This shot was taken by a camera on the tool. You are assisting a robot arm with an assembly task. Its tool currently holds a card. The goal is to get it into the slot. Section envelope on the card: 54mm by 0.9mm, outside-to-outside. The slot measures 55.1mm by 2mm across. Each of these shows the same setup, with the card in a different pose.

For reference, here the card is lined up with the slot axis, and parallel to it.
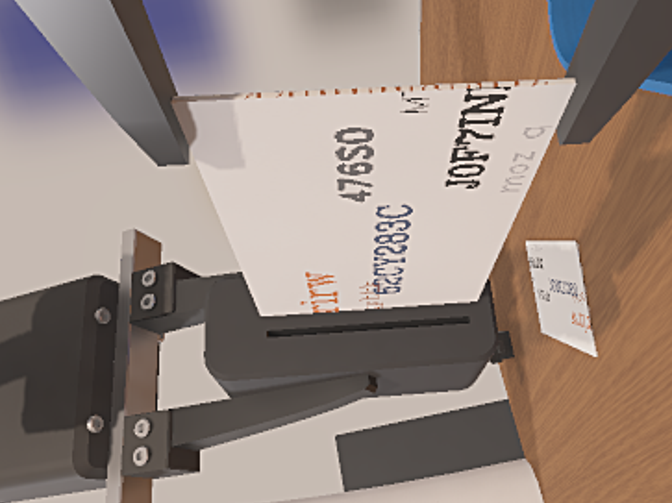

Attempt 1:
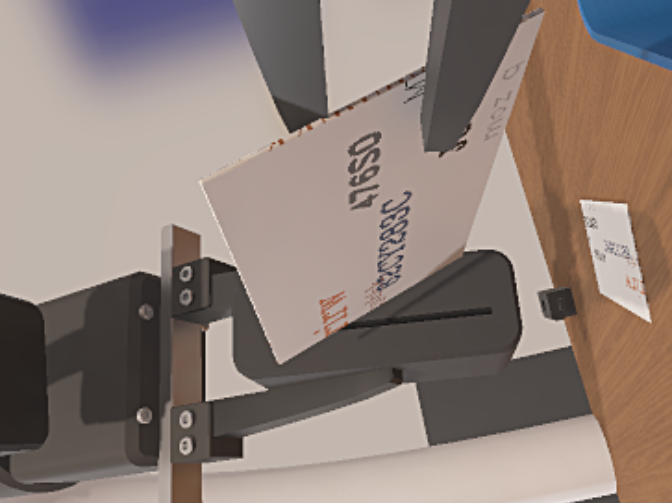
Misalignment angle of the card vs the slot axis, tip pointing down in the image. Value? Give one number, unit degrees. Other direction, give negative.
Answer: 5
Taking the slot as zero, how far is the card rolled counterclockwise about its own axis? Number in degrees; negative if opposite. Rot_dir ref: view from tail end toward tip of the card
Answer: 28
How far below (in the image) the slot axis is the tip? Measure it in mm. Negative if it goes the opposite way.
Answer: 0.2
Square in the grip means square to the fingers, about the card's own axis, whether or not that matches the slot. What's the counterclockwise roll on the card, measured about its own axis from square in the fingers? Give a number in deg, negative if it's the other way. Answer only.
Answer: 28
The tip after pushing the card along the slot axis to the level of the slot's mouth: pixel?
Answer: x=379, y=322
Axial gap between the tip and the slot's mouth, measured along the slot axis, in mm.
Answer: Hard to tell from nearly end-on: probably 8 to 28 mm. A side view would settle it.

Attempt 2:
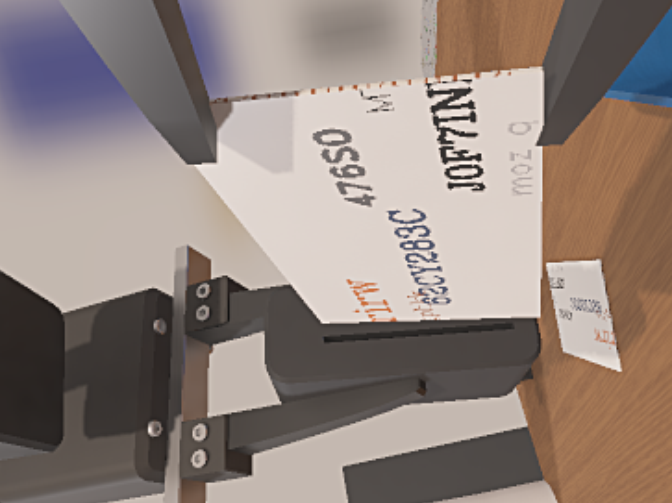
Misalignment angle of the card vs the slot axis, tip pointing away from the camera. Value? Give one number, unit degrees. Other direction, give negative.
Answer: 3
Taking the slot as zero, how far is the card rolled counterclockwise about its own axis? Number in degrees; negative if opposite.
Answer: -8
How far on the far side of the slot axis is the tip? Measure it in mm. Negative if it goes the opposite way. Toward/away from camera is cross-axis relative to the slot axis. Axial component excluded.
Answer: -6.5
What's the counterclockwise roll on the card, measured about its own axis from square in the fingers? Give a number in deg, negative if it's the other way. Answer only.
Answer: -8
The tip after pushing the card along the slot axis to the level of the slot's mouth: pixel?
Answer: x=419, y=354
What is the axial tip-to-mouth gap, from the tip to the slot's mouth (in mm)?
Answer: 27.8

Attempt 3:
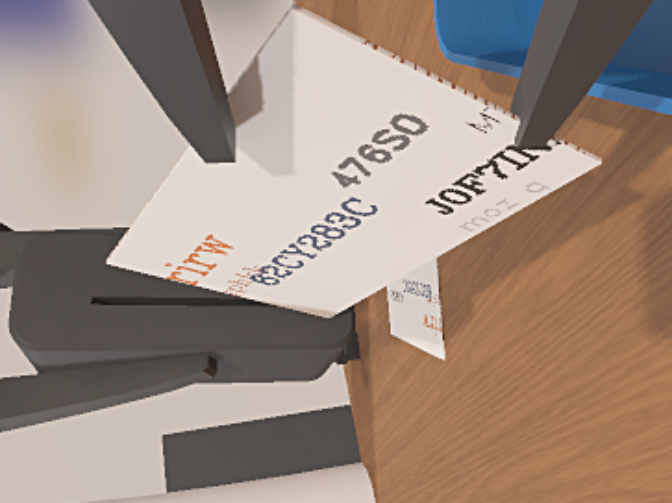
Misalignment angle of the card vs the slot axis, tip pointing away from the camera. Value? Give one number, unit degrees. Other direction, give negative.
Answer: -2
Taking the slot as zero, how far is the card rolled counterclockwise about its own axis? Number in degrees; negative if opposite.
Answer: -7
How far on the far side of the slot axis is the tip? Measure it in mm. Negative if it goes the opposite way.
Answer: -0.4
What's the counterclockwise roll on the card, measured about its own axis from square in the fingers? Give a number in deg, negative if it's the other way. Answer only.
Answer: -7
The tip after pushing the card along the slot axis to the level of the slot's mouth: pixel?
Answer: x=225, y=304
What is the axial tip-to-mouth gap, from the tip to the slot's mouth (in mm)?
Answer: 9.0

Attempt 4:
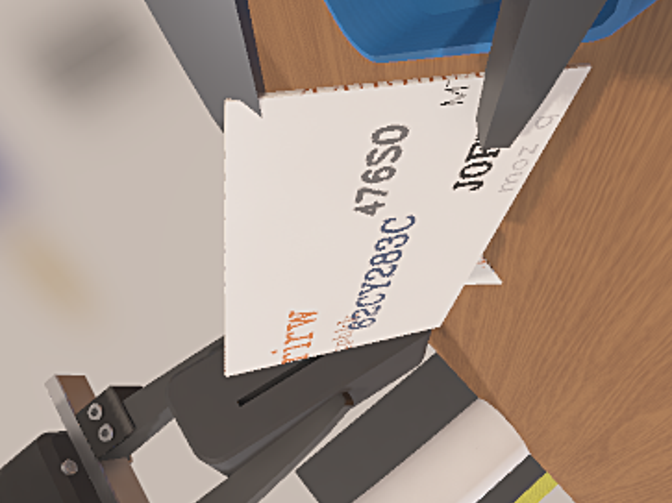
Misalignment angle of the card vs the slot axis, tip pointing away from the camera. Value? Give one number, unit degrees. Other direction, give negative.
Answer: -6
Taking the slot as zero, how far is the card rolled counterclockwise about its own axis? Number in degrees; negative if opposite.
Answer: -15
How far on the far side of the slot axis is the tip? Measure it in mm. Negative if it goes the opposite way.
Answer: -10.2
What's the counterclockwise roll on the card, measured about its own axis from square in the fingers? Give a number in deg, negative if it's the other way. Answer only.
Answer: 14
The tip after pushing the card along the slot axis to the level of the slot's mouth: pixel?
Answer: x=342, y=383
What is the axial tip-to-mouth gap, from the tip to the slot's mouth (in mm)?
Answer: 33.8

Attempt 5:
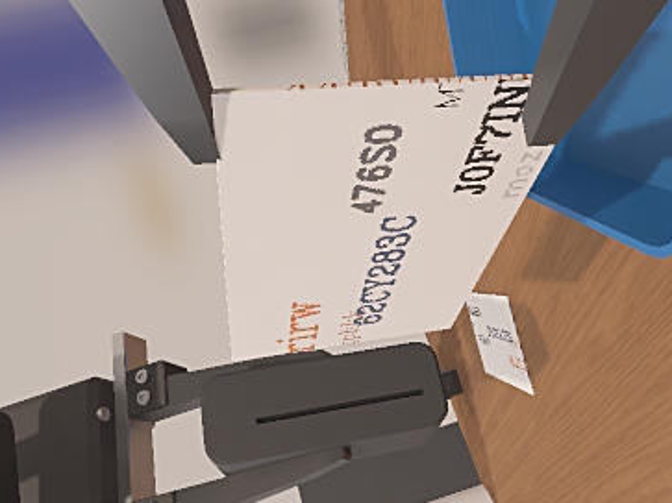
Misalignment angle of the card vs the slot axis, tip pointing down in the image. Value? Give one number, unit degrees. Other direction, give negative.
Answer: 5
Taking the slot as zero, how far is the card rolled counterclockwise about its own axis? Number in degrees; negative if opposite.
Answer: 1
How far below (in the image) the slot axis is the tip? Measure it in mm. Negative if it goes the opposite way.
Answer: 0.0
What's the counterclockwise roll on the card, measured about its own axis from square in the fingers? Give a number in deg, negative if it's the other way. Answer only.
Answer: 8
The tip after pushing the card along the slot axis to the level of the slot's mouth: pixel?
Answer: x=341, y=406
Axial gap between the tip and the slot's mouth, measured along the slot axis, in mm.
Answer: Hard to tell from nearly end-on: probably 53 to 77 mm. A side view would settle it.

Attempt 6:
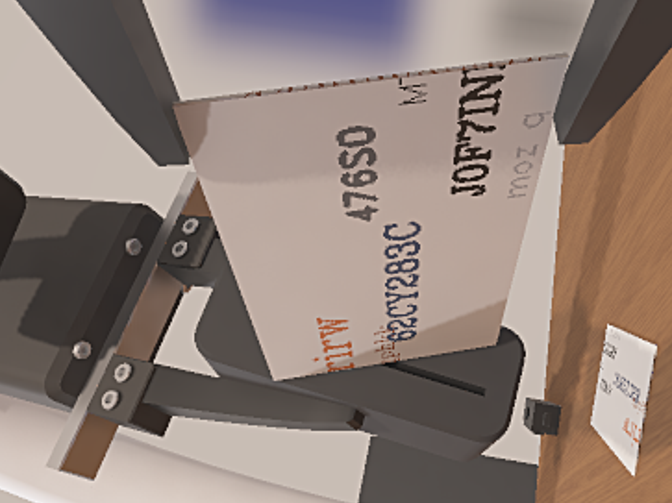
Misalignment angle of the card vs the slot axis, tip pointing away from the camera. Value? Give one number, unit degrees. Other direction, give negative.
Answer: -11
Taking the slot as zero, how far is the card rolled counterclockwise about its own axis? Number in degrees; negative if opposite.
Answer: 26
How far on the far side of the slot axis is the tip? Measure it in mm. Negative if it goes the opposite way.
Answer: -0.4
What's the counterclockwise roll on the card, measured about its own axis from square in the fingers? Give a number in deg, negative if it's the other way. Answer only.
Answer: 4
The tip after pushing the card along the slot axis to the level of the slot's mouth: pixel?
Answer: x=386, y=362
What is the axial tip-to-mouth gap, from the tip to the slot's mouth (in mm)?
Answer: 0.7
